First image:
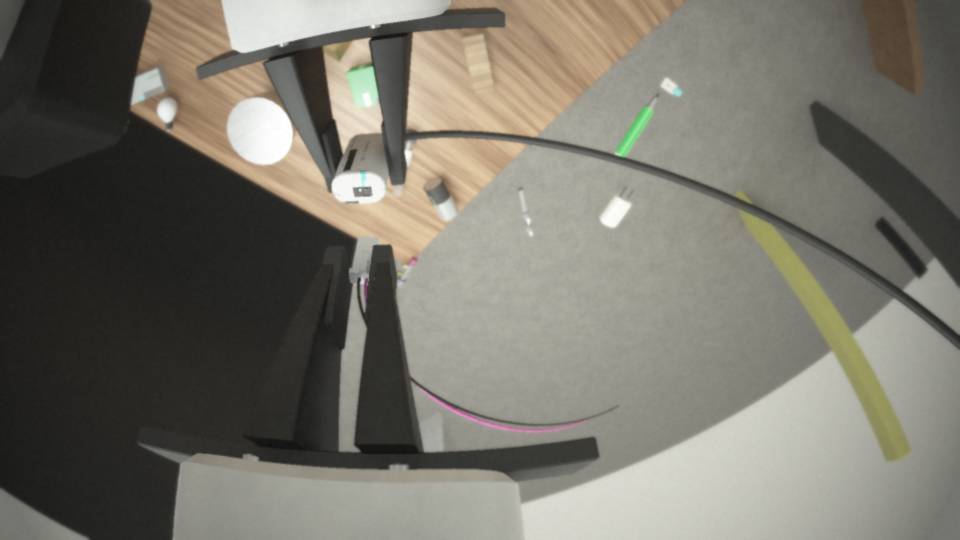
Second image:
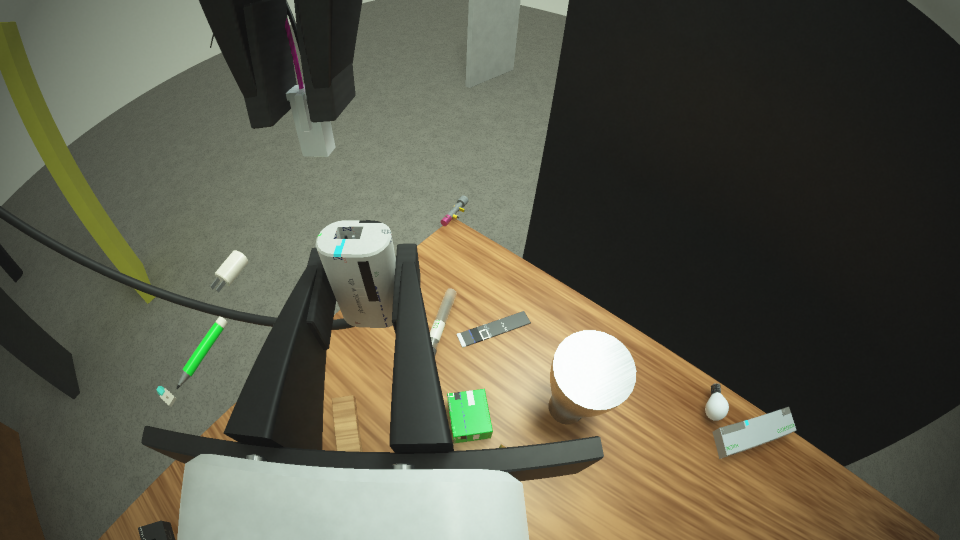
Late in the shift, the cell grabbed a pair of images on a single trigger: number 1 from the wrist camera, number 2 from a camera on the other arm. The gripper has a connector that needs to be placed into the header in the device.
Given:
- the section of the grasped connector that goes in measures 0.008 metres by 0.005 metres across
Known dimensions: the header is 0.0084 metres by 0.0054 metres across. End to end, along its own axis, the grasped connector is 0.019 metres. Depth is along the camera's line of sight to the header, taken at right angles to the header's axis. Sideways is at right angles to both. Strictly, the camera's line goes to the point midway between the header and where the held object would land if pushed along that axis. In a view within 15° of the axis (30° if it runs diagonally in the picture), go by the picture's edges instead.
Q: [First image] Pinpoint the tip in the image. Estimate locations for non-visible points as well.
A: (369, 241)

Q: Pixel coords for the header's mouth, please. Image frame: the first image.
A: (362, 191)

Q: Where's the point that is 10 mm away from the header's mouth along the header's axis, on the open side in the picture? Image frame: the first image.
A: (359, 206)

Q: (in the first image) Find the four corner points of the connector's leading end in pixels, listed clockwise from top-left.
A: (358, 235), (379, 236), (379, 246), (359, 245)

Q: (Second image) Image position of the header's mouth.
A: (348, 232)

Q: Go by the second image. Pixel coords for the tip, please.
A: (319, 152)

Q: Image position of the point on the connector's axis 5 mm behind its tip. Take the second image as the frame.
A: (315, 136)

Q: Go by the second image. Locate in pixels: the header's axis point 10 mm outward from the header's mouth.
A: (341, 207)

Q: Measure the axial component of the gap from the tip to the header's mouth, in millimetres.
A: 25.0 mm

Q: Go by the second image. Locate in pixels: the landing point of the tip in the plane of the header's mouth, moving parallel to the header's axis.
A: (336, 220)

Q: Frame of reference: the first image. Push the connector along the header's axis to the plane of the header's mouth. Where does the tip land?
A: (376, 202)

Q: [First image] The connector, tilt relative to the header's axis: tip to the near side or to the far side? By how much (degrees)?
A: 0 degrees

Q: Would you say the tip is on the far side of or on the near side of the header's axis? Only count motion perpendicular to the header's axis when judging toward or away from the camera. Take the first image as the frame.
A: Far side

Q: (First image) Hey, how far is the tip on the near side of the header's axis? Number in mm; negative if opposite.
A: -3.8

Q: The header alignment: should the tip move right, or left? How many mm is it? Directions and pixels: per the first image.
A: Left, 6.9 mm

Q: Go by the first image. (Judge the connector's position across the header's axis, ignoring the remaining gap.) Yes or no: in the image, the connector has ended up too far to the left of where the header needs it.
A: No

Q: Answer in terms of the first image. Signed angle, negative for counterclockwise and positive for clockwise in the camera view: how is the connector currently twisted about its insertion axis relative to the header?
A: 8°

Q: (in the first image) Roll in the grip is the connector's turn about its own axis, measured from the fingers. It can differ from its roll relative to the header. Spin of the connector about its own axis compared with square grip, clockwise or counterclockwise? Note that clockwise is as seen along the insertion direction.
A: Clockwise
